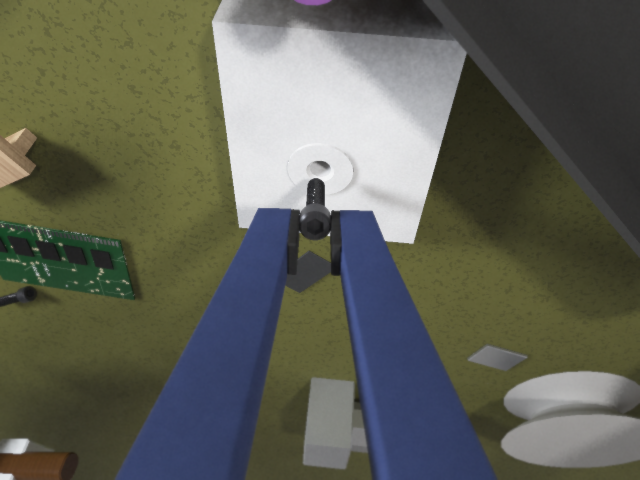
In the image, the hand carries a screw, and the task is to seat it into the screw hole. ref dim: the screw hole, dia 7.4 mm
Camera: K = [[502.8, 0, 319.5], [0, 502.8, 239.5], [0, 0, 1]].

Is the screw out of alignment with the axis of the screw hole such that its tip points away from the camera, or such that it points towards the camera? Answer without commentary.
away

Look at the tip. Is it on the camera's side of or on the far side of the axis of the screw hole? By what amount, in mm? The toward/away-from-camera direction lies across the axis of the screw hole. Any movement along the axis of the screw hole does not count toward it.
camera's side, 0.7 mm

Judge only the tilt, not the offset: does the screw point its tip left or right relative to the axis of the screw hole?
left

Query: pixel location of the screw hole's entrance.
[320, 171]

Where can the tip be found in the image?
[316, 185]

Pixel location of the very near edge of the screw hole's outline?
[321, 163]

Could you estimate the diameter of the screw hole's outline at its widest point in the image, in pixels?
21 px

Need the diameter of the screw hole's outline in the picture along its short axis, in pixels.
16 px

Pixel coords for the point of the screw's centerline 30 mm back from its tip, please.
[315, 225]

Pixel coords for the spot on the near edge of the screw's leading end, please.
[316, 177]

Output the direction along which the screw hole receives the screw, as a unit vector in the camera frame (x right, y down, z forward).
[0.09, -0.76, 0.64]

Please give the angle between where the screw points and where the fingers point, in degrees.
0°

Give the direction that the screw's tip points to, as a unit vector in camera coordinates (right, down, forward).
[0.00, -0.47, 0.88]

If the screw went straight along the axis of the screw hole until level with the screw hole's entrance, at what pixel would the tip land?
[318, 169]

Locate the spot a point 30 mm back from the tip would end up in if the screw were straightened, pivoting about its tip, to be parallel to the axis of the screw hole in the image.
[306, 255]

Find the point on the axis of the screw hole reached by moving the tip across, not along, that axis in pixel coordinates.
[317, 187]
